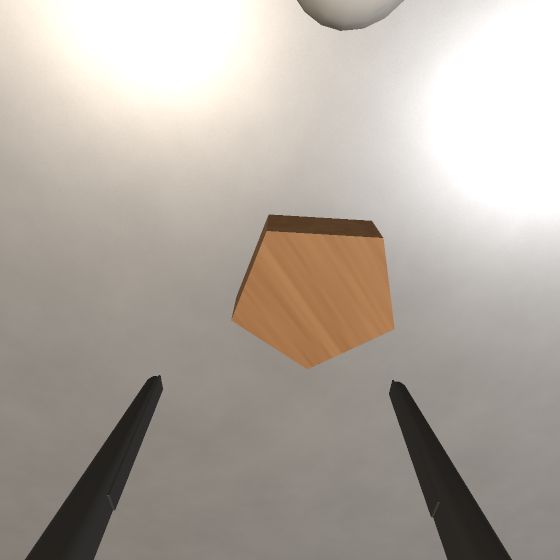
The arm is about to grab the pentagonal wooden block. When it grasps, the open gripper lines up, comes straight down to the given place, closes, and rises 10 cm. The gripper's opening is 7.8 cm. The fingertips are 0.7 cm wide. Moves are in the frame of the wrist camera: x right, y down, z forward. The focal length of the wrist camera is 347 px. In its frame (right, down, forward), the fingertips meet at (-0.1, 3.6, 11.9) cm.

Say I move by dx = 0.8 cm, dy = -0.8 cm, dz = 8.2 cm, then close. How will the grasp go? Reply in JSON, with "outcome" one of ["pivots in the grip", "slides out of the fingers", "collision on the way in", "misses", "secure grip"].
{"outcome": "slides out of the fingers"}

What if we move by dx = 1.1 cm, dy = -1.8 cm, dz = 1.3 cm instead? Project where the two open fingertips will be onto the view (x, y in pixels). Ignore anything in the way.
(203, 323) and (409, 328)

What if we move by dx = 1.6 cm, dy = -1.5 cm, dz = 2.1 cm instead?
(218, 330) and (412, 334)

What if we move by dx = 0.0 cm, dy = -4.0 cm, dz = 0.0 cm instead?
(162, 265) and (390, 271)

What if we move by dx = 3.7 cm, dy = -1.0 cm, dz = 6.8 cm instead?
(273, 326) and (418, 329)
